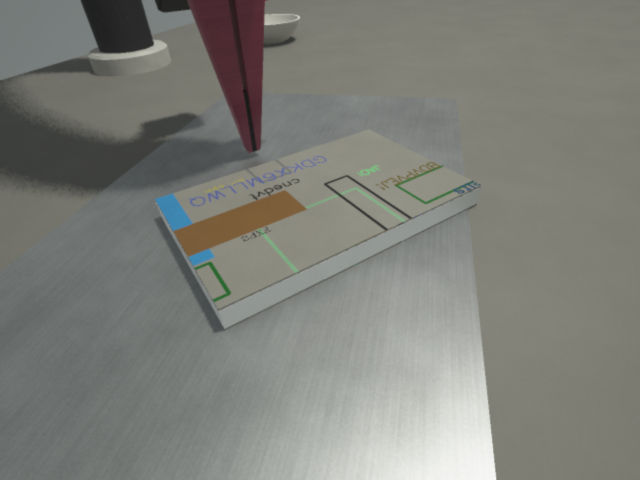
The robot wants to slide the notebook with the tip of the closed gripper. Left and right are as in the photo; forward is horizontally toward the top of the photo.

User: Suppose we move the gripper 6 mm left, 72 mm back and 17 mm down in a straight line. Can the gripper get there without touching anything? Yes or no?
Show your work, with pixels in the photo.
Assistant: Path of the gripper's tip: (253, 150) to (229, 237)
Height above the table: 4 mm to -13 mm
After 19 mm, a finger hits the table at (247, 167).
Answer: No
